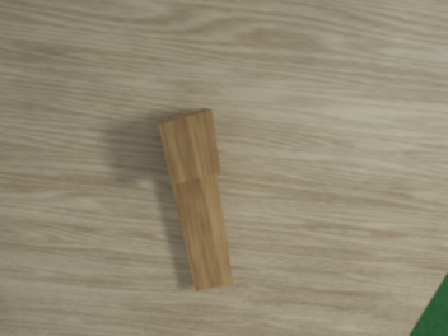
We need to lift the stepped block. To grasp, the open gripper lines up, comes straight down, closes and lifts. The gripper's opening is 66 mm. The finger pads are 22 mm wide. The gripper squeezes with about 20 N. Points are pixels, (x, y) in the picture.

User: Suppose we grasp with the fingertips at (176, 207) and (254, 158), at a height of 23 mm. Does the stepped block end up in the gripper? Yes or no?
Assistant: No
